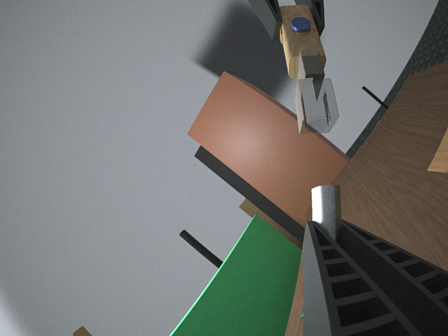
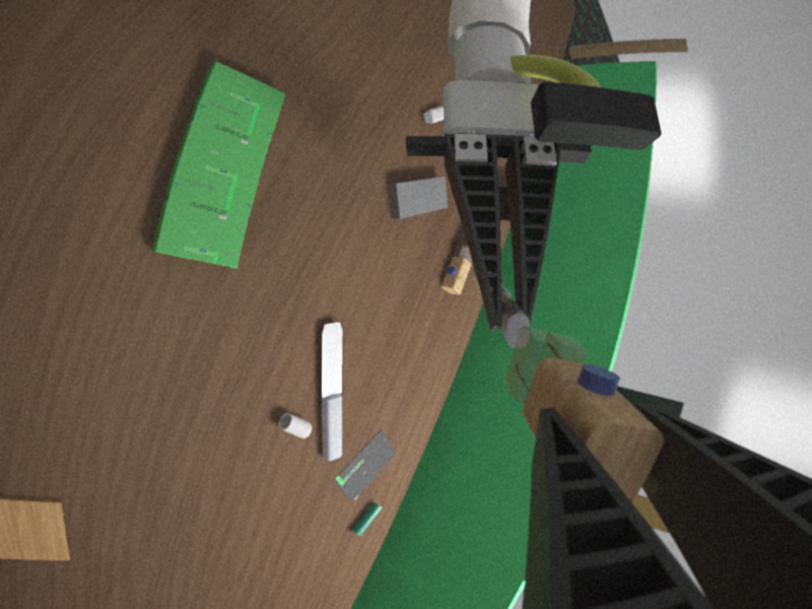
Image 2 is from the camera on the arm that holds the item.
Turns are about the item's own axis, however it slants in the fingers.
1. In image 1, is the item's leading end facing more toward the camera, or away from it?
Toward

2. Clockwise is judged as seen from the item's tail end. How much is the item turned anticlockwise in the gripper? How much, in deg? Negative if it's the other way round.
-12

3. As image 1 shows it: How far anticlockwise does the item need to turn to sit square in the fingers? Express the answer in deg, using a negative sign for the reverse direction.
-12
